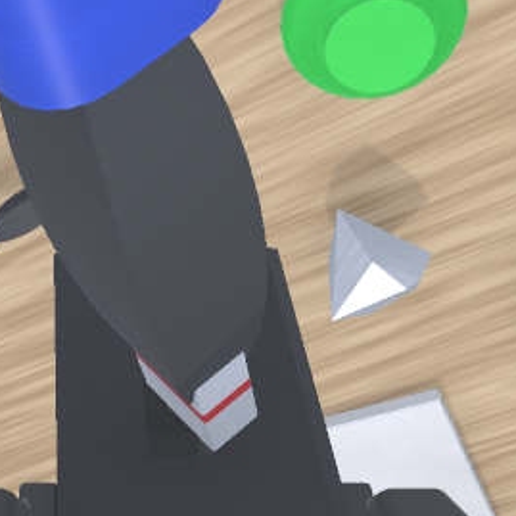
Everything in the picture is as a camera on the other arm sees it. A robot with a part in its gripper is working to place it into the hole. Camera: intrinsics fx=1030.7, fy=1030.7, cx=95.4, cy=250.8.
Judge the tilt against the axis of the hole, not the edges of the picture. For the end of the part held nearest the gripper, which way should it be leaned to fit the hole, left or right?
right
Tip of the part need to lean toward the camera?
Yes
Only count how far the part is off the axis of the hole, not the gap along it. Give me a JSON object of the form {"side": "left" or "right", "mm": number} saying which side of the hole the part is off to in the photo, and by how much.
{"side": "right", "mm": 1.5}
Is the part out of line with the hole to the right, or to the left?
right
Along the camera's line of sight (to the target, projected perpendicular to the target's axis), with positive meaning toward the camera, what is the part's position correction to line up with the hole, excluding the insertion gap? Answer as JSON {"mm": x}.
{"mm": -0.7}
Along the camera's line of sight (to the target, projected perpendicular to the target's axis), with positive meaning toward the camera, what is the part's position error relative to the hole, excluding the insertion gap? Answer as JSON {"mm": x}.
{"mm": 0.7}
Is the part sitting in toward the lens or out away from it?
in
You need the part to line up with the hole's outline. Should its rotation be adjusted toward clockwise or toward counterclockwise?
It should be adjusted toward clockwise.
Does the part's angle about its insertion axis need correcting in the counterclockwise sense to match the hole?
No.
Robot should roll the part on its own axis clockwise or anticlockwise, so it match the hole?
clockwise
